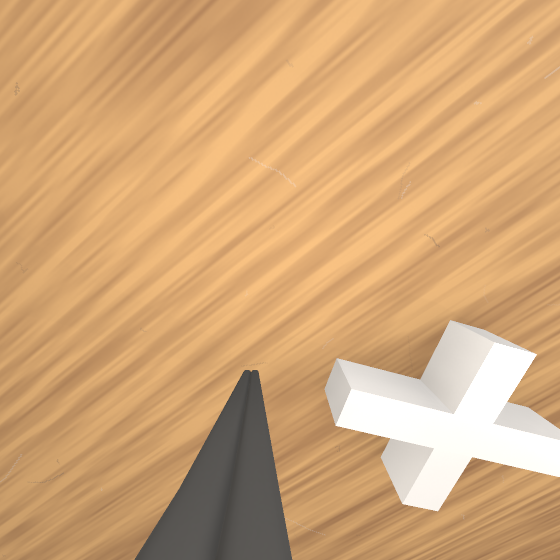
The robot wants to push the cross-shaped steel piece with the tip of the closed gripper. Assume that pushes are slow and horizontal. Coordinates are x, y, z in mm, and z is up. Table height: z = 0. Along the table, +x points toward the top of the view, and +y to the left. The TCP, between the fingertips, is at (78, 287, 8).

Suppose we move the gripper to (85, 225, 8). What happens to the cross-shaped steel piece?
It slides, and turns clockwise by about 15° (seen from above).

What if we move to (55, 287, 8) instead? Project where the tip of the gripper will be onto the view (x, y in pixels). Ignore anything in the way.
(253, 429)

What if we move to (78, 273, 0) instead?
(284, 369)
